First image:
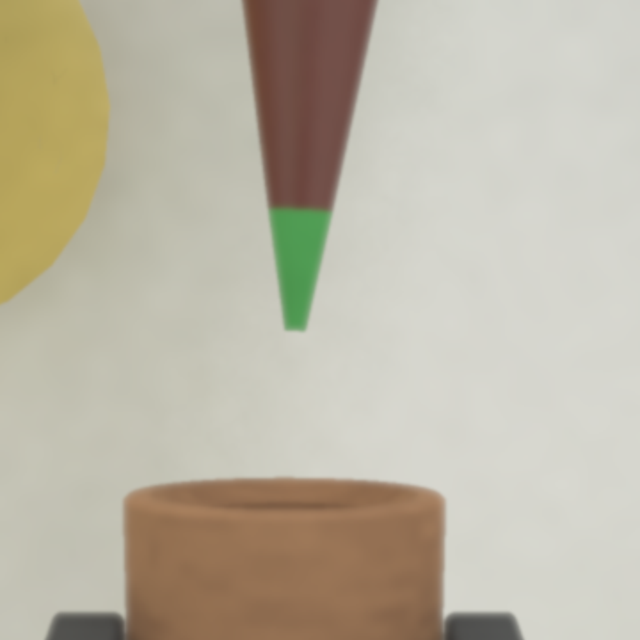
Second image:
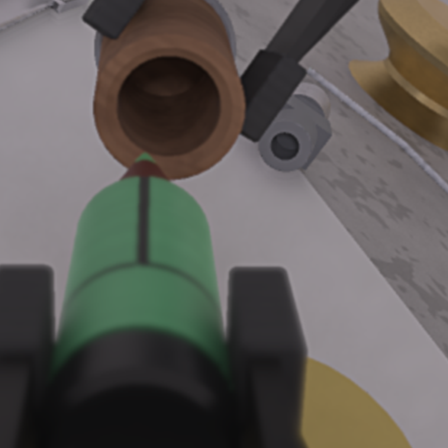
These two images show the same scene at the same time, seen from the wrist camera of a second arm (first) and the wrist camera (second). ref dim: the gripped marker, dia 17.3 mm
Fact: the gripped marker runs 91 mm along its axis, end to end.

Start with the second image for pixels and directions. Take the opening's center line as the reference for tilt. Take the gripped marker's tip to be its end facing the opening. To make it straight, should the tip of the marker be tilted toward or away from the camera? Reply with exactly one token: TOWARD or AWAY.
TOWARD

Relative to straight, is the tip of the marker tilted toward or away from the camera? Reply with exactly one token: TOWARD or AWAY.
AWAY

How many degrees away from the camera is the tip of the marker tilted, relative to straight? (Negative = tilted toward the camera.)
4°

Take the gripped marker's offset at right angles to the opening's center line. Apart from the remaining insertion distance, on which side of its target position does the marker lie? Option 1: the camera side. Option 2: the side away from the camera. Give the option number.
2

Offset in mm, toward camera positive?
-4 mm

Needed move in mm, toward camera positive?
4 mm

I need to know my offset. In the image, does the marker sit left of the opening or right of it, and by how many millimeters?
Left of it, 4 mm

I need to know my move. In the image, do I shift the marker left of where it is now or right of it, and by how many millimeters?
Right of it, 4 mm

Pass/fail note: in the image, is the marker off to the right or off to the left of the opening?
Off to the left
